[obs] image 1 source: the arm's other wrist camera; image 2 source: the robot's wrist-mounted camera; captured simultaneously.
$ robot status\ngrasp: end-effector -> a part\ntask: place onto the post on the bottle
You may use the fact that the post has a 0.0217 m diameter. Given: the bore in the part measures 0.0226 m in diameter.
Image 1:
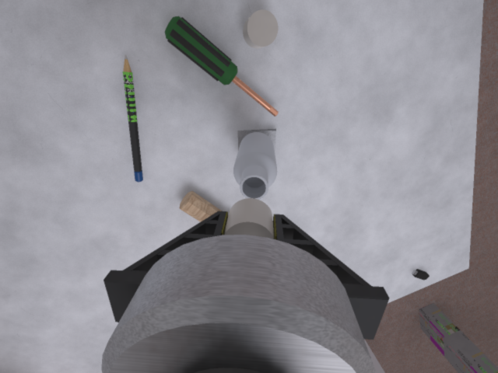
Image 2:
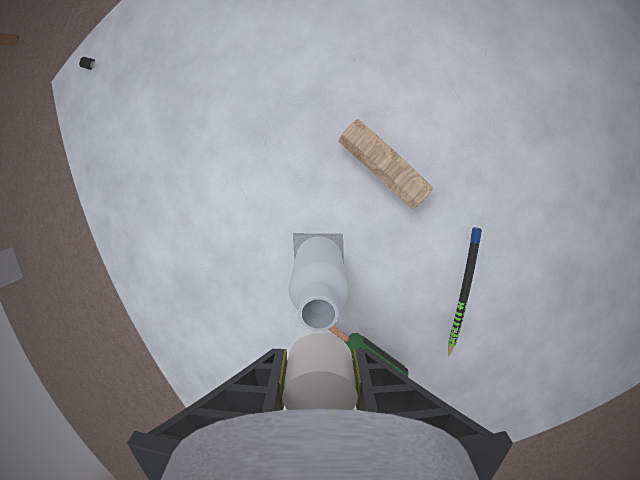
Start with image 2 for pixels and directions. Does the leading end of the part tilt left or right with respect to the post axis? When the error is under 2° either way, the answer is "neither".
neither
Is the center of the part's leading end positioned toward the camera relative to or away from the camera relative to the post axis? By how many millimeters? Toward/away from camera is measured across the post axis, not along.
0.0 mm
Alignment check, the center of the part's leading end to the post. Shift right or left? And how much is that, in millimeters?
0.8 mm left
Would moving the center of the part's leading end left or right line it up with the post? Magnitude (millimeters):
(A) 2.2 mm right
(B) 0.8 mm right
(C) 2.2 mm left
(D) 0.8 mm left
D
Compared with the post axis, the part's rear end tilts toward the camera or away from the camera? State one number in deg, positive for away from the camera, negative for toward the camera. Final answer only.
0
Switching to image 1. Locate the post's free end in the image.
[254, 187]
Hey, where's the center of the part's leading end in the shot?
[250, 217]
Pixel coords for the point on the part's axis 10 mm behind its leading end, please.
[249, 226]
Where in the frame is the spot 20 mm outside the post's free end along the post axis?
[253, 200]
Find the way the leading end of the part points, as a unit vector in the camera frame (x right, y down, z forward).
[0.05, -0.43, 0.90]
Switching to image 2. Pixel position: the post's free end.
[318, 314]
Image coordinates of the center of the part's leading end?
[320, 359]
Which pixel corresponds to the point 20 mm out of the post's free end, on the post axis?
[318, 333]
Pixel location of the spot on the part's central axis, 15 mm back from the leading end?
[320, 382]
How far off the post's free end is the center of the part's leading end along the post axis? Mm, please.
40.6 mm
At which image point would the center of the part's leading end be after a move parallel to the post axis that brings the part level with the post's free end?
[320, 314]
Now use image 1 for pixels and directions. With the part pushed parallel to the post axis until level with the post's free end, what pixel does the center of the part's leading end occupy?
[252, 187]
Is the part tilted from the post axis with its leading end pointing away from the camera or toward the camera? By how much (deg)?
0°
